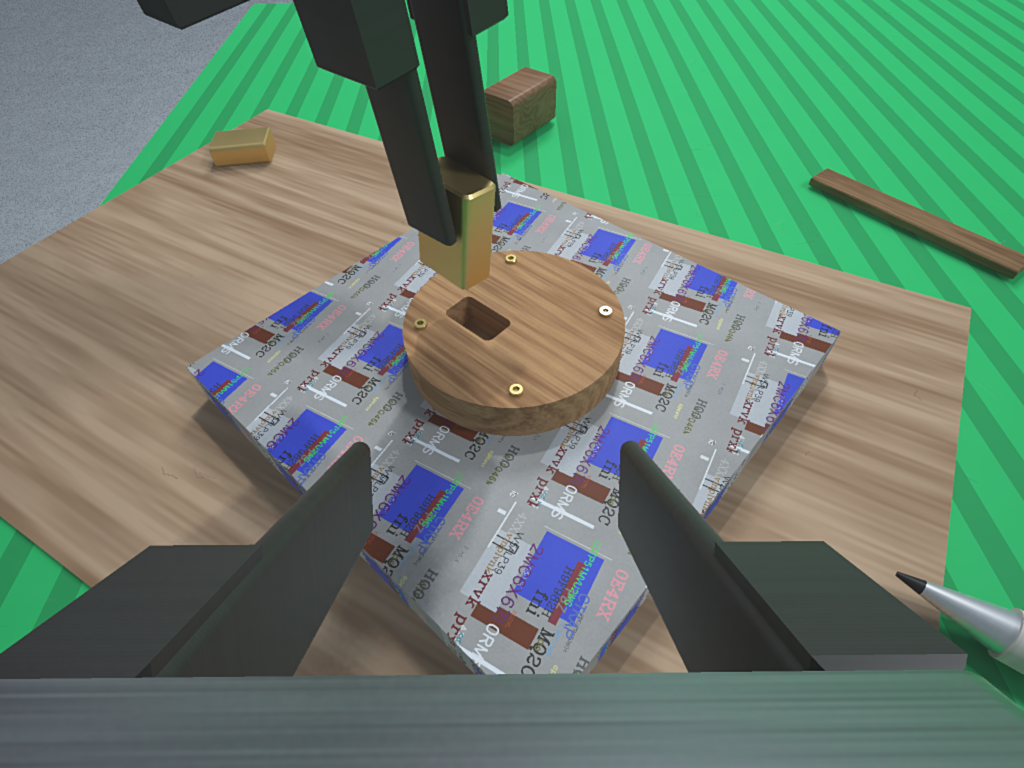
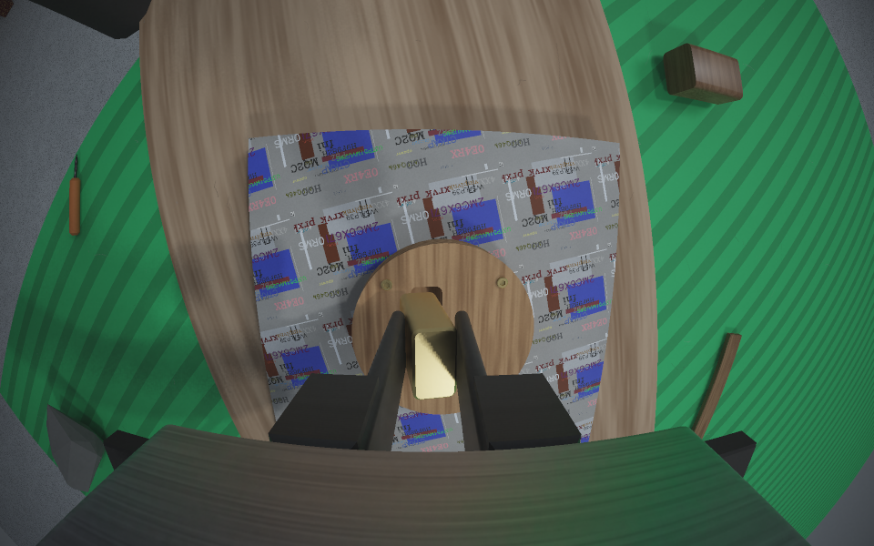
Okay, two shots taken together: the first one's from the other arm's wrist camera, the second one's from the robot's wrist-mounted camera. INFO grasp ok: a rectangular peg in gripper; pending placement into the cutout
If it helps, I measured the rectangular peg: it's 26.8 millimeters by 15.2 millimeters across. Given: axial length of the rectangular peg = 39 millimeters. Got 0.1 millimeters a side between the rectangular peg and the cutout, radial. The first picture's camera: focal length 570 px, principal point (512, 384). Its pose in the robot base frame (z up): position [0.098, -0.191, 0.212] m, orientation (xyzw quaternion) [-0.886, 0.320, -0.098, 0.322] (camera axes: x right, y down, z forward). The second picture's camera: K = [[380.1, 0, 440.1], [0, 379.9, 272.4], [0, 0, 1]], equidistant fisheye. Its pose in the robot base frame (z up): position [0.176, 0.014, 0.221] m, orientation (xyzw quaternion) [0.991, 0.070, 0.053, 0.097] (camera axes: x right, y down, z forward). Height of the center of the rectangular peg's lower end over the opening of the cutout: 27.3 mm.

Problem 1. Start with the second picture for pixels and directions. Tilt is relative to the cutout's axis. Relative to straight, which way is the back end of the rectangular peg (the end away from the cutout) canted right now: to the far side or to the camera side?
Far side

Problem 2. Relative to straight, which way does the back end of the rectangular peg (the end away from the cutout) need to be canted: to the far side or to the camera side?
Camera side

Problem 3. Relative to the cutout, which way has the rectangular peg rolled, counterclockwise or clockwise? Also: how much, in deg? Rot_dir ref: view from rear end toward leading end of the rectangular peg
0.0°

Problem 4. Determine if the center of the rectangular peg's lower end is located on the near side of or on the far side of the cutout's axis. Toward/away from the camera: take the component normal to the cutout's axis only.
Near side

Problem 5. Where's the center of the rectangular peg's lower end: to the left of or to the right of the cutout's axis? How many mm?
Left, 4.5 mm

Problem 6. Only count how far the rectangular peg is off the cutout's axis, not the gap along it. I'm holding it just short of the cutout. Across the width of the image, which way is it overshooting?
To the left.

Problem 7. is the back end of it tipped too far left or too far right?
right

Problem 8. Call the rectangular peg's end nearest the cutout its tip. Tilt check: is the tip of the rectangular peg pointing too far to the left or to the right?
left
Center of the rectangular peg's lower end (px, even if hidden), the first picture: (454, 268)
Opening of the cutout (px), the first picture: (477, 317)
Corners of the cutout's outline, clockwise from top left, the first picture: (443, 313), (468, 294), (513, 322), (488, 342)
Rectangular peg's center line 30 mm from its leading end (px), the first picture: (455, 199)
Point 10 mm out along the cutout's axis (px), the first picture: (475, 300)
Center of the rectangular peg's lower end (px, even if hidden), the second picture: (417, 322)
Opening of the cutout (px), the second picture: (426, 313)
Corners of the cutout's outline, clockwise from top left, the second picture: (410, 287), (442, 286), (442, 338), (411, 339)
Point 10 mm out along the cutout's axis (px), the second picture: (427, 319)
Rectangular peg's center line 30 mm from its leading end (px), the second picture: (430, 354)
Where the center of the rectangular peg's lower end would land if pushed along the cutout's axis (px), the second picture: (416, 304)
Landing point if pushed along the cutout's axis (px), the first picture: (461, 319)

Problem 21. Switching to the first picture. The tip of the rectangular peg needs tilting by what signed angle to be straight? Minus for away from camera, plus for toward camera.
-1.7°

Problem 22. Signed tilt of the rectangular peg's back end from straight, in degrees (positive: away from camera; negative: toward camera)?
+1.7°
